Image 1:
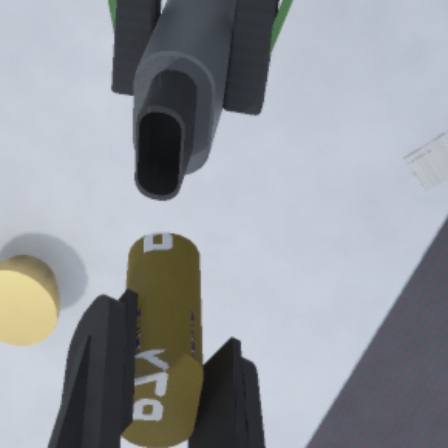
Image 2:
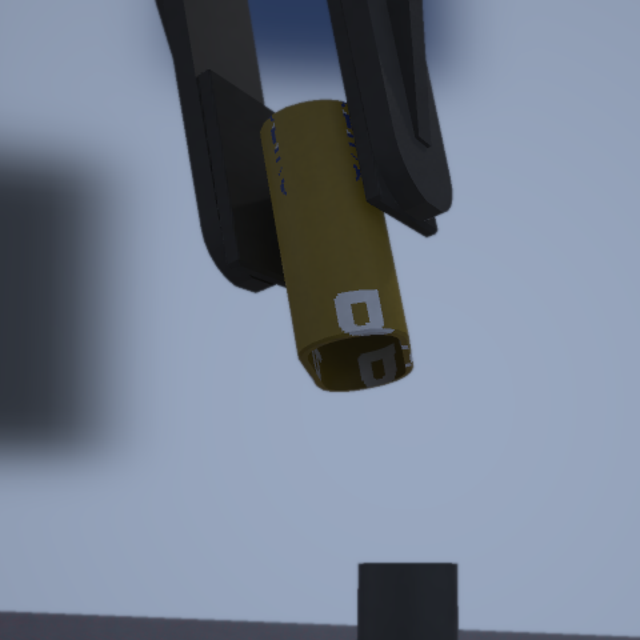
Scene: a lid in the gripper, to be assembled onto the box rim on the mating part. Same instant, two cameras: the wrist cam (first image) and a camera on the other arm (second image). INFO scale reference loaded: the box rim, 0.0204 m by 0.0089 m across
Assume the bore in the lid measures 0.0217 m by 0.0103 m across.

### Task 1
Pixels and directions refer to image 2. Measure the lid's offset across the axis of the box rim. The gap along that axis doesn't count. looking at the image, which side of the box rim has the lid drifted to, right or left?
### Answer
left

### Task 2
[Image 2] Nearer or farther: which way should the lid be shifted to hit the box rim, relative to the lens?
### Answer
Nearer

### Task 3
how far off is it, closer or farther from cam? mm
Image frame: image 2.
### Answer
farther, 11 mm

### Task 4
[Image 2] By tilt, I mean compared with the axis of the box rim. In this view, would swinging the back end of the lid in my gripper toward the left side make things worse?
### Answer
Yes
